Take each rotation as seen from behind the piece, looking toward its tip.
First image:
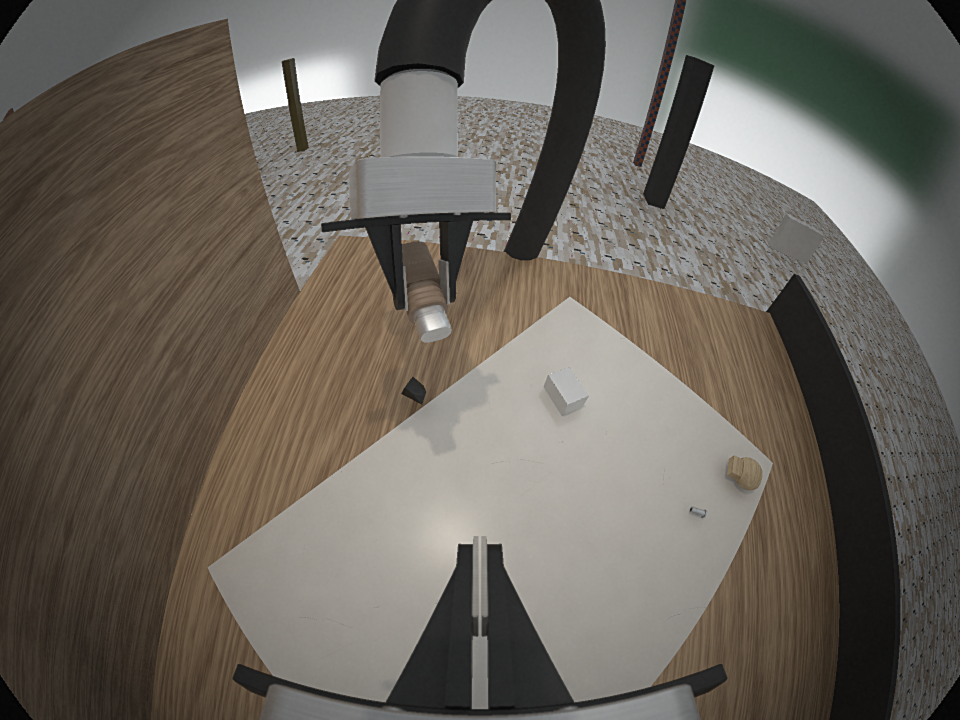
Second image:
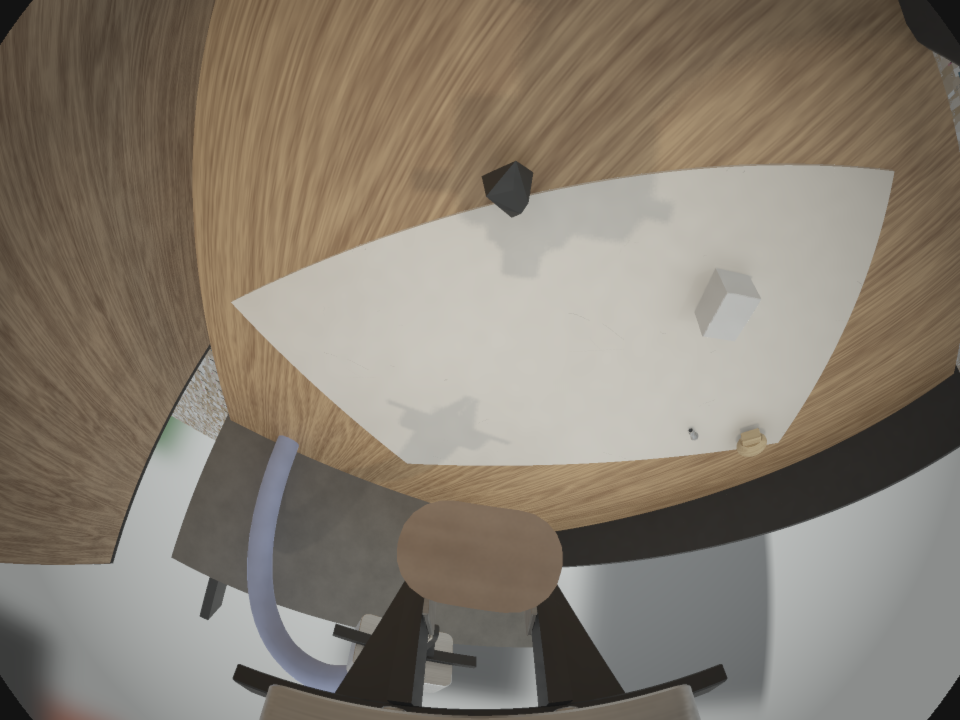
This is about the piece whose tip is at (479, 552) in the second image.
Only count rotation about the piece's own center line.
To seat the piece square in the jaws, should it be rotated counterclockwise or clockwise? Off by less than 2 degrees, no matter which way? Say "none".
Counterclockwise
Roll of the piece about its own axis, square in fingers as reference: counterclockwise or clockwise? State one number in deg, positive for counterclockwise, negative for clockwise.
-9
